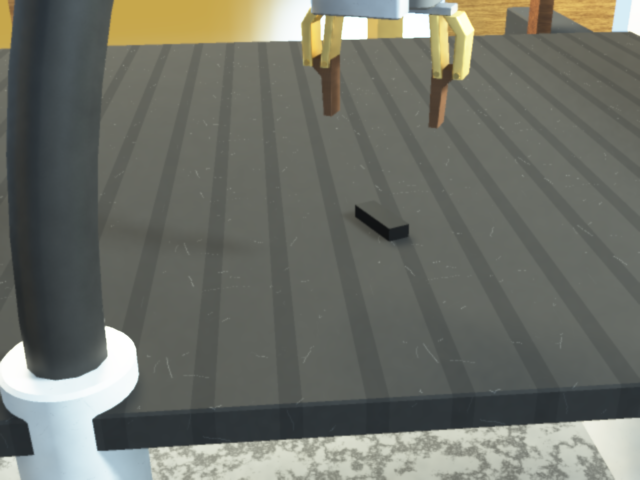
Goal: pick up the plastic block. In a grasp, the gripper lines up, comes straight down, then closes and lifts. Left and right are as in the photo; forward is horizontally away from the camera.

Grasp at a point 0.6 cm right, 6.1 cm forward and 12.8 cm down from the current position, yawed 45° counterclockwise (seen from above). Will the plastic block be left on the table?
No
